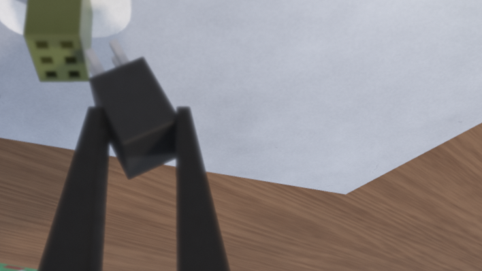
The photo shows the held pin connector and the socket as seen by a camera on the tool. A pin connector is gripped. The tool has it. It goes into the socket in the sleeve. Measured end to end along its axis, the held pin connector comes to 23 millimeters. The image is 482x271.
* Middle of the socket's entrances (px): [58, 61]
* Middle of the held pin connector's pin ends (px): [104, 62]
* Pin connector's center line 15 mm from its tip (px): [135, 119]
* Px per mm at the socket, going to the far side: 2.8
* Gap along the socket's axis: 2.7 mm
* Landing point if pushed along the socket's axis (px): [104, 51]

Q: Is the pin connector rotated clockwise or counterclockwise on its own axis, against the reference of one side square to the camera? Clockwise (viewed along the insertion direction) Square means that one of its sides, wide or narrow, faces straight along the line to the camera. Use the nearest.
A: Clockwise

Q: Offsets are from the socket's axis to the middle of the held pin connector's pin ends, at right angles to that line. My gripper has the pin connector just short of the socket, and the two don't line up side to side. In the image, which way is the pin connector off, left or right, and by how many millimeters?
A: Right, 9.4 mm

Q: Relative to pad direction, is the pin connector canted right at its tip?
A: No

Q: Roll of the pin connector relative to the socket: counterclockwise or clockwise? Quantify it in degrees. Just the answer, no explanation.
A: 1° counterclockwise

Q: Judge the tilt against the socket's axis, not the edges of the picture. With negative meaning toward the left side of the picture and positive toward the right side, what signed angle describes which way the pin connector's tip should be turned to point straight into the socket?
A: +25°

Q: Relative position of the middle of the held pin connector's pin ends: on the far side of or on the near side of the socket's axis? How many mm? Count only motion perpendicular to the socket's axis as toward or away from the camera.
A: 4.8 mm to the near side

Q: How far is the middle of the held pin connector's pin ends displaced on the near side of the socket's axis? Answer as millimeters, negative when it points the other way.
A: 4.8
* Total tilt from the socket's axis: 25°
